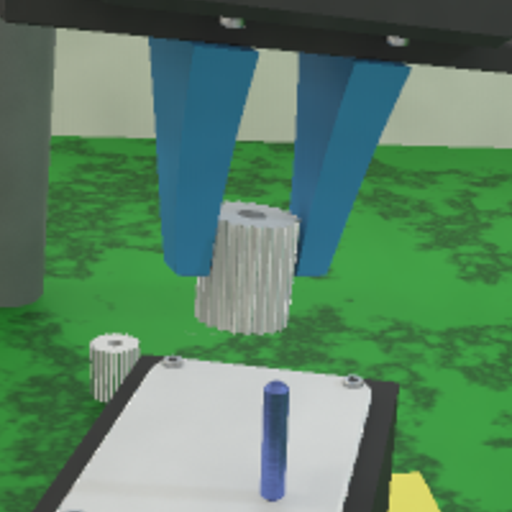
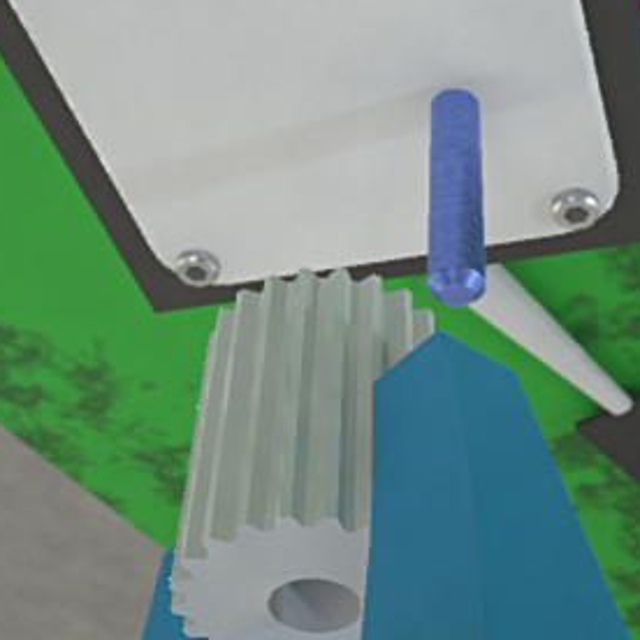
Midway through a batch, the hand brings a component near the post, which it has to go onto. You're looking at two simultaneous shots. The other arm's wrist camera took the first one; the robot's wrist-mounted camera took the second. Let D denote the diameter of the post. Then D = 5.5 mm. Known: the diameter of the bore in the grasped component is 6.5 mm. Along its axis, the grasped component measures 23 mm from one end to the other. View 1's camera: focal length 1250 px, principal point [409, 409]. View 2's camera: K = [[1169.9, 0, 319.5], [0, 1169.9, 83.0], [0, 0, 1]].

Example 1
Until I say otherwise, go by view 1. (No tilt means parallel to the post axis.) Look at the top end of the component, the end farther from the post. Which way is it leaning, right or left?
Right
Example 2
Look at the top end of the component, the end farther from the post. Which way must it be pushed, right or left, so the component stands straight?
Left
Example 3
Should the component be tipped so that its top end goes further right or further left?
left
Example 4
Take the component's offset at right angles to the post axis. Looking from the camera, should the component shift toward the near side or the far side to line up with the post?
Near side
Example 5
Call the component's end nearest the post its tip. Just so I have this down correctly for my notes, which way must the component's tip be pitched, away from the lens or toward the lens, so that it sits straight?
Away
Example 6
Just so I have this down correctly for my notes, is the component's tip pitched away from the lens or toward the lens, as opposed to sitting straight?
Toward
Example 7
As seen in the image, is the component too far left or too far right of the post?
Too far left
